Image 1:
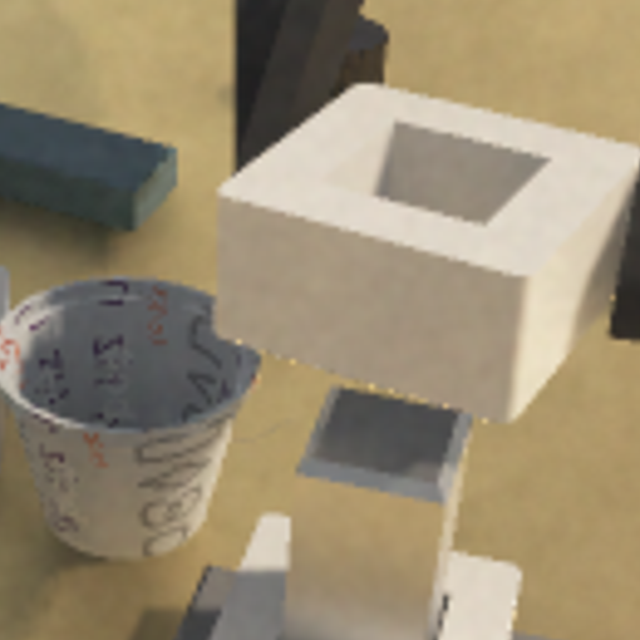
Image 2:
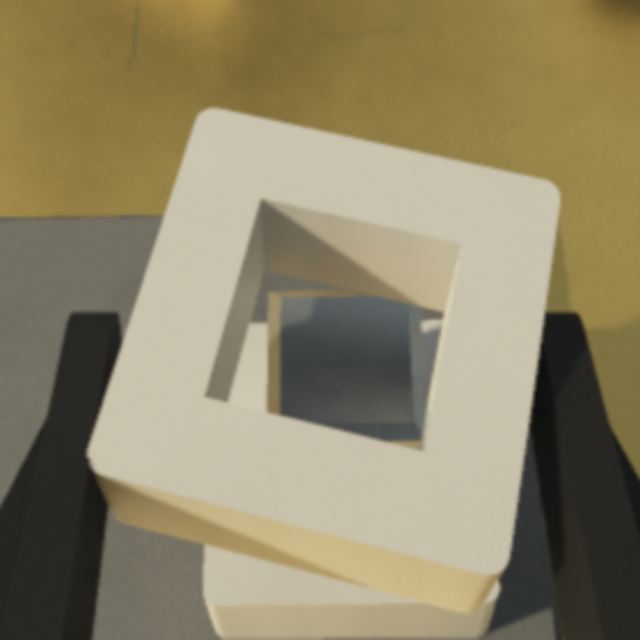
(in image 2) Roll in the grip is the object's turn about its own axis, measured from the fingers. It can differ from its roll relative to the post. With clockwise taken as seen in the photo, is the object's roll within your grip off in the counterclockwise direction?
No
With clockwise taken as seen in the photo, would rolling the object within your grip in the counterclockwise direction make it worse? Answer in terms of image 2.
No
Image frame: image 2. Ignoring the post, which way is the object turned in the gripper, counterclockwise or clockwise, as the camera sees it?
It's turned clockwise in the gripper.
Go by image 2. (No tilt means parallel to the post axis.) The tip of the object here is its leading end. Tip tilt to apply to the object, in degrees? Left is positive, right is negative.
-2.0°
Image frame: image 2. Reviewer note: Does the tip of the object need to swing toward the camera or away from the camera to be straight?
The tip needs to swing 3.8° toward the camera.
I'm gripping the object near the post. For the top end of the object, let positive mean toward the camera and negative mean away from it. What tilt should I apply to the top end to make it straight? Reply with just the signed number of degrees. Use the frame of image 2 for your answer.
-3.8
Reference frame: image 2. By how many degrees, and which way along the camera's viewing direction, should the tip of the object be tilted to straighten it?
3.8° toward the camera
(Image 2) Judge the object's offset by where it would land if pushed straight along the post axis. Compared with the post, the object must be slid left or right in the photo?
Right
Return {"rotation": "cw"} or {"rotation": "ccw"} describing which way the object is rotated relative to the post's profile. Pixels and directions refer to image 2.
{"rotation": "cw"}
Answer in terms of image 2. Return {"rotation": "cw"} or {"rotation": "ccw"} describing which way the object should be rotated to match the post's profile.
{"rotation": "ccw"}
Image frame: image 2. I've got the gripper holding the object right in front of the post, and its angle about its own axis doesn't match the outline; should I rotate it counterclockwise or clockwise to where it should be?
Rotate it 13.8° counterclockwise.
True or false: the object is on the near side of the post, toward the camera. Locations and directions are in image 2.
True
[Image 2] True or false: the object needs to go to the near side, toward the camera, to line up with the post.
False
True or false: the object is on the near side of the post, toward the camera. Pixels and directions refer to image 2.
True
